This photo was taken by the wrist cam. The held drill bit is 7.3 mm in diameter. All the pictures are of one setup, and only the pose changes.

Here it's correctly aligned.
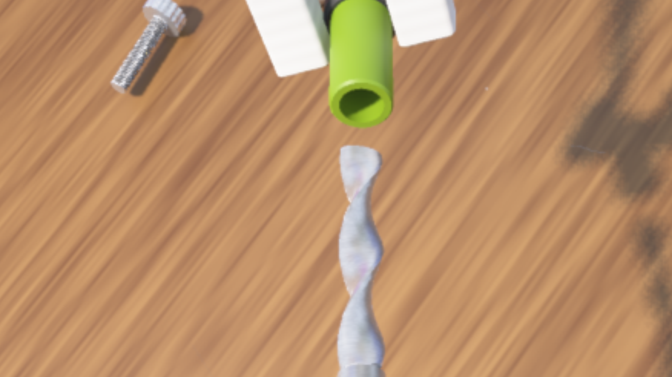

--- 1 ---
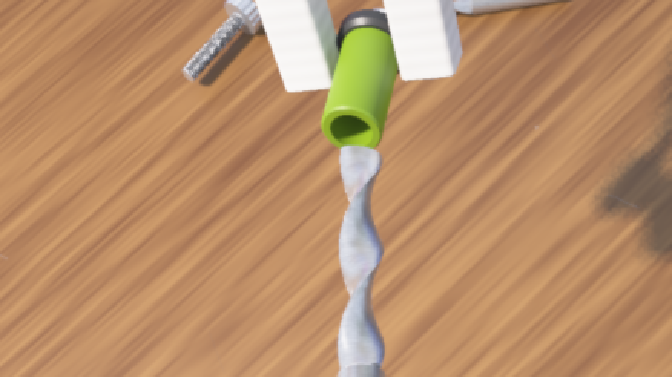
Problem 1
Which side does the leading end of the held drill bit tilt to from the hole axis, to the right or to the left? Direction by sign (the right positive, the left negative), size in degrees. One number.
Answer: -11

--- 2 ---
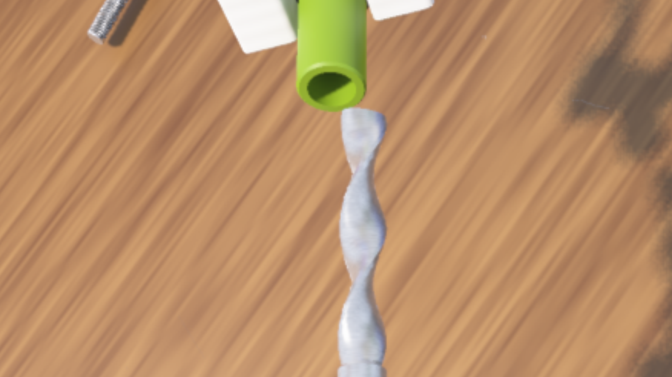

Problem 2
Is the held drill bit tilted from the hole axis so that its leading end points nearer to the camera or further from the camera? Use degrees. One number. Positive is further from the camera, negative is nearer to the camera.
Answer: -5

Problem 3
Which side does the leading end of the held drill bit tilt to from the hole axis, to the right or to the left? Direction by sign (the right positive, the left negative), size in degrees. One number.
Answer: 0

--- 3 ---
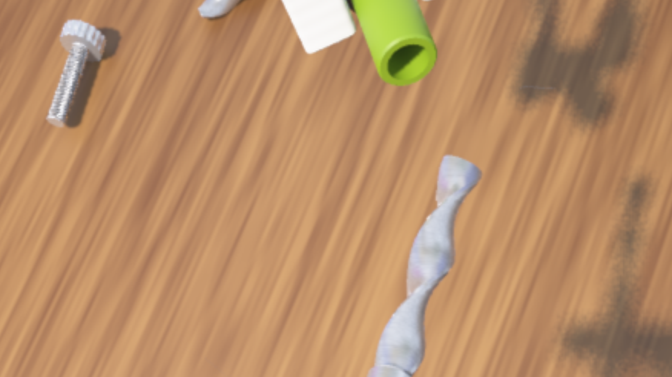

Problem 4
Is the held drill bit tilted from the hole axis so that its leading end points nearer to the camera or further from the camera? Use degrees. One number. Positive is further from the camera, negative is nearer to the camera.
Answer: +12

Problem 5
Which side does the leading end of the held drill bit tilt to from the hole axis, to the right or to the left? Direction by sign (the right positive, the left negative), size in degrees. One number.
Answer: +30

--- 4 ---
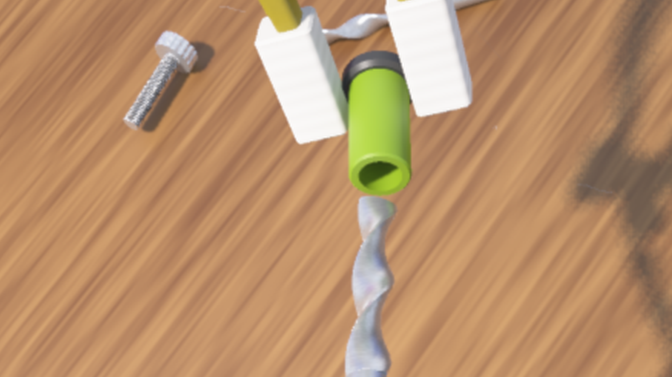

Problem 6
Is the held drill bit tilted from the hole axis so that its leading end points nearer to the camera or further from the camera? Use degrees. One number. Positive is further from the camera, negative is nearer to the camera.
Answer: +12

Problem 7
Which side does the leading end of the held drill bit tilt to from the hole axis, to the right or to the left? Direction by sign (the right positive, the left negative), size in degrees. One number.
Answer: +3

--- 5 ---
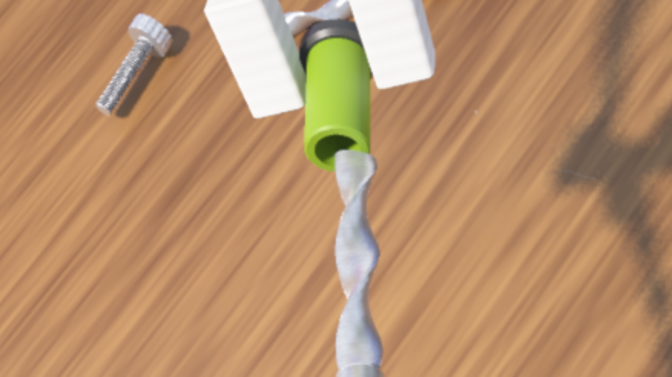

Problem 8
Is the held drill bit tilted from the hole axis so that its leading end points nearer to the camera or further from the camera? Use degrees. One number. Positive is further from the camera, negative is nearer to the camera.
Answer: +1

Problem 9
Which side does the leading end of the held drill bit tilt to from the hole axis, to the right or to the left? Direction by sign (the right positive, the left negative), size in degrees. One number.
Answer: -1

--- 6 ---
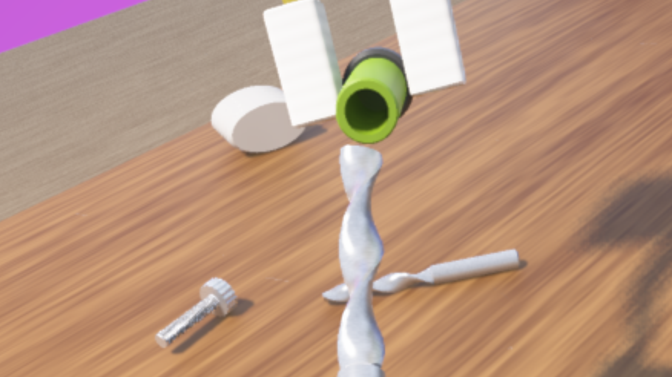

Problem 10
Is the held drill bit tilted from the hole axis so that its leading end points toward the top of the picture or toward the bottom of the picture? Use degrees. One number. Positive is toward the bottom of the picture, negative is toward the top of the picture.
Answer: -33

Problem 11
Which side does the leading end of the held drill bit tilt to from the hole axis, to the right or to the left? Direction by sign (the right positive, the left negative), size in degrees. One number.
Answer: -5

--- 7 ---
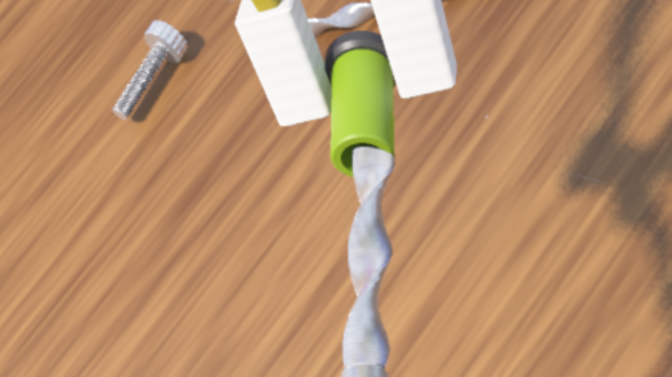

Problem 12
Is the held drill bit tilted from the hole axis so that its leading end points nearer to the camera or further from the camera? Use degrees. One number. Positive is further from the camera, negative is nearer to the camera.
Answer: 0

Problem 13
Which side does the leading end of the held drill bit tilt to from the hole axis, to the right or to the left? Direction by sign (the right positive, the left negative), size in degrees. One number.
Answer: +2
